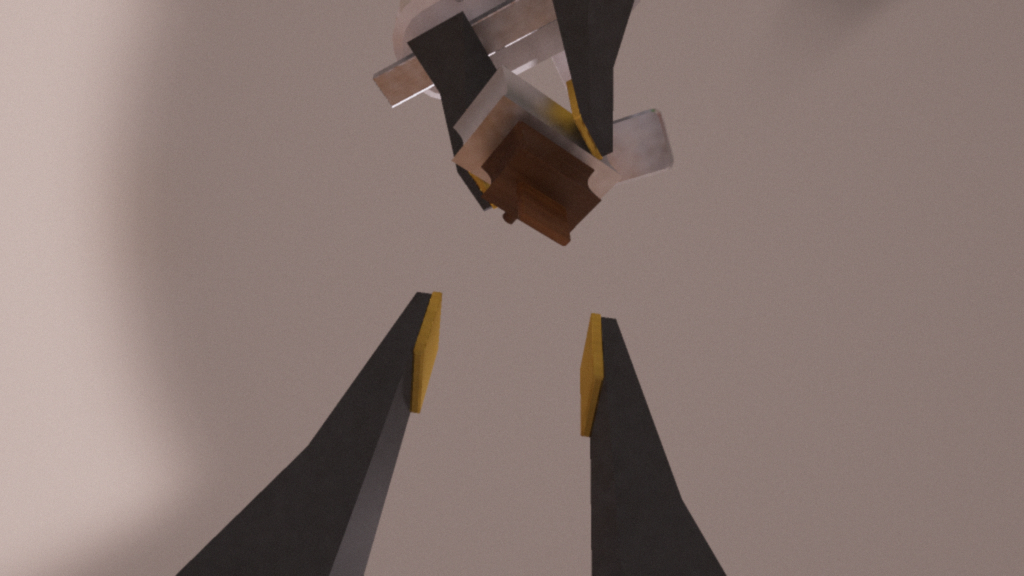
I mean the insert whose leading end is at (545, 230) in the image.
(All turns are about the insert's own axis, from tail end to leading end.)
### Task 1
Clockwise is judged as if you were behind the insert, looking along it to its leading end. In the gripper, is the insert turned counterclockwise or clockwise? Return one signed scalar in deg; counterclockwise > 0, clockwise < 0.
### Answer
-25

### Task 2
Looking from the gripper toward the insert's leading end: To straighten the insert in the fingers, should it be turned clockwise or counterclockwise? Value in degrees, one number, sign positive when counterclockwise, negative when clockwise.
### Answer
25

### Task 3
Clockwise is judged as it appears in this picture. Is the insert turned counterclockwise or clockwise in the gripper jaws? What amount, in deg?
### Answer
25° counterclockwise

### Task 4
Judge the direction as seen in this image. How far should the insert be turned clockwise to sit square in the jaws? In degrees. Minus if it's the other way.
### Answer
25
